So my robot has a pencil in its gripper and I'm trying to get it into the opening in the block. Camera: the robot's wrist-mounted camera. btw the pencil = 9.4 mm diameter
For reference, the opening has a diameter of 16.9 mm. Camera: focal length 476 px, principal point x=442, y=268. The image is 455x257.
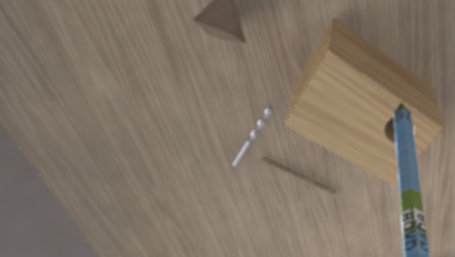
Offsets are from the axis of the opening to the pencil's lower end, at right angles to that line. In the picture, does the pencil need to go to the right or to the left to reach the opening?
It needs to go to the left.

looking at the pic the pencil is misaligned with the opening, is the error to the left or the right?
to the right

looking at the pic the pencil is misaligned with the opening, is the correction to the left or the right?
to the left

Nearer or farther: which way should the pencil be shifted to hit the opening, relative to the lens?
Farther

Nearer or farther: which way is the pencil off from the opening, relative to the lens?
Nearer
